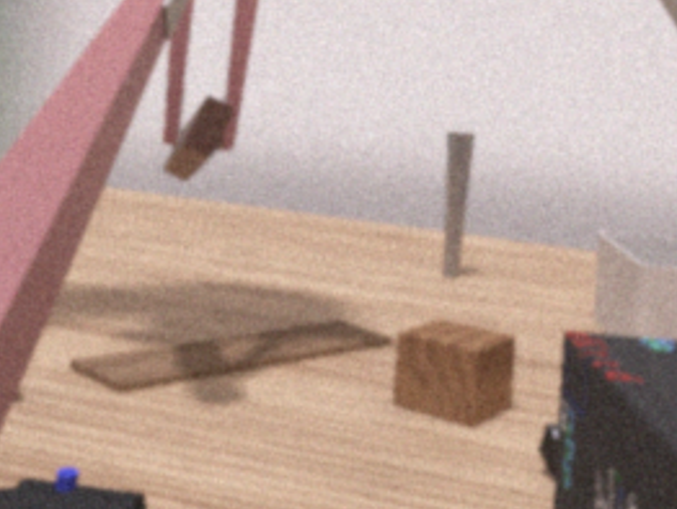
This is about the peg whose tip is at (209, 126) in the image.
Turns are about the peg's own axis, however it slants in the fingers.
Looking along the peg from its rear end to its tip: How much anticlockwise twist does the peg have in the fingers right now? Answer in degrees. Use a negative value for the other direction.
+19
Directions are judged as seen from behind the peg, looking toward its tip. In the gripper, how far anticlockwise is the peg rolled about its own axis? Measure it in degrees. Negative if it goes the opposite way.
+19
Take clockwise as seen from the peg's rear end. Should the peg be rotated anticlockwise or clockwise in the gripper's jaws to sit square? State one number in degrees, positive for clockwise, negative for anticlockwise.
+19
